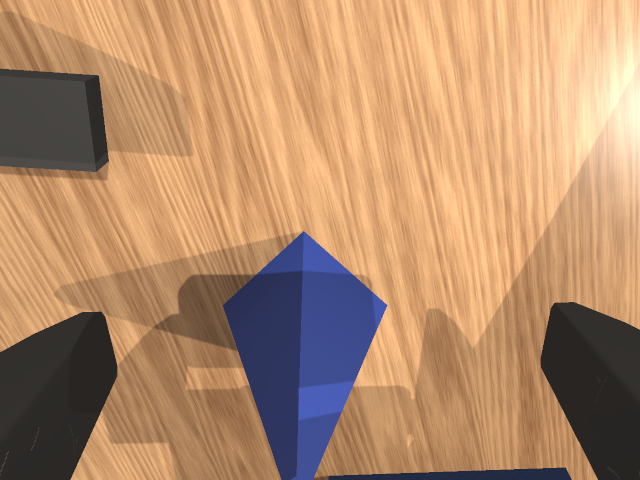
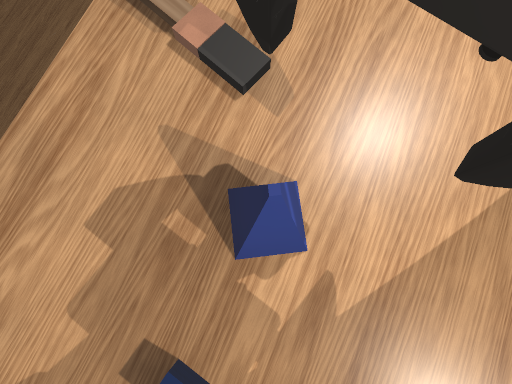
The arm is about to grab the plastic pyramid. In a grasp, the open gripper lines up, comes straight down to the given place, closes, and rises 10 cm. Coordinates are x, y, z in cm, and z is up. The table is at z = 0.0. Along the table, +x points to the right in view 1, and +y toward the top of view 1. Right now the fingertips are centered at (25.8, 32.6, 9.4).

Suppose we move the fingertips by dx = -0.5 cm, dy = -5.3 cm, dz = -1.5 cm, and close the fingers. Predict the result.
It's held firmly, and lifts cleanly.

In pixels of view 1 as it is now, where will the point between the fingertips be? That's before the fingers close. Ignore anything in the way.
(307, 459)

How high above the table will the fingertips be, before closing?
7.9 cm

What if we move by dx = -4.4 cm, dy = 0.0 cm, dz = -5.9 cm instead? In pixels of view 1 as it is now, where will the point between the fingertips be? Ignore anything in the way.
(183, 220)

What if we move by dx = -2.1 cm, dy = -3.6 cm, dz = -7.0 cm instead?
(266, 299)

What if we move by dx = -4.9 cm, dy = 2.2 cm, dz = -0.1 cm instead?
(76, 239)

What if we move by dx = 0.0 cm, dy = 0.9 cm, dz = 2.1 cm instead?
(329, 371)

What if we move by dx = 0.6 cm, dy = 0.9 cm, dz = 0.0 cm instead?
(355, 303)

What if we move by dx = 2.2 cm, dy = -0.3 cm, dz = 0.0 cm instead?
(429, 351)
